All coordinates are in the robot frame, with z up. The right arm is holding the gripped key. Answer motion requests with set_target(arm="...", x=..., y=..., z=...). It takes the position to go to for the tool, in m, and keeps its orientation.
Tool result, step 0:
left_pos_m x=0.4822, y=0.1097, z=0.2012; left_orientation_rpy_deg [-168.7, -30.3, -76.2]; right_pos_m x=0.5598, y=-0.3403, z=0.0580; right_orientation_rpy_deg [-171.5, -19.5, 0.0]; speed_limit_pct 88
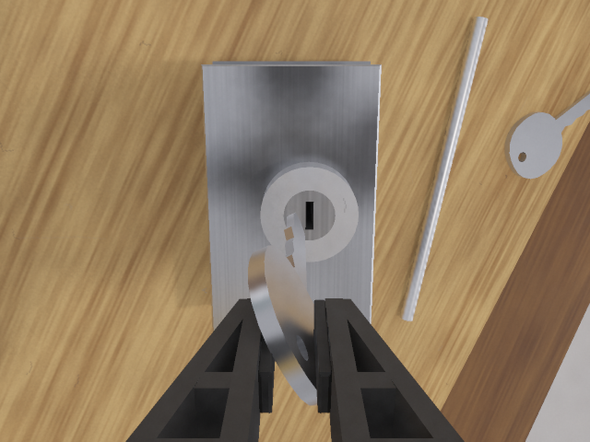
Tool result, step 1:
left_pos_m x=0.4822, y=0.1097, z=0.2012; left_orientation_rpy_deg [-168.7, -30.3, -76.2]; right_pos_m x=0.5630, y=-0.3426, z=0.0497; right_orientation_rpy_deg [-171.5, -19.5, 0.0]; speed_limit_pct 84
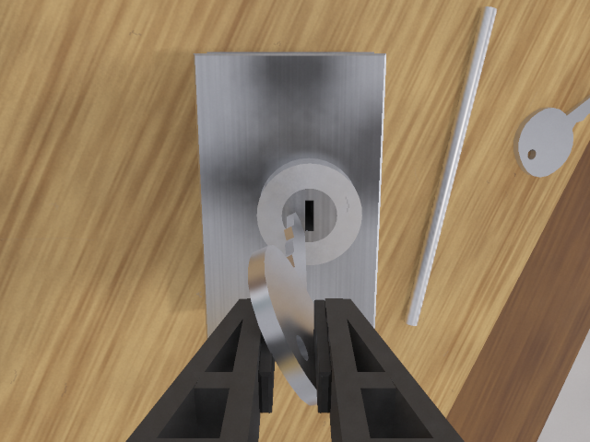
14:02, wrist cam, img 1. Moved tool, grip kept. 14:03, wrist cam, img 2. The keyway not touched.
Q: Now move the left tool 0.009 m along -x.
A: set_target(arm="left", x=0.4732, y=0.1097, z=0.2012)
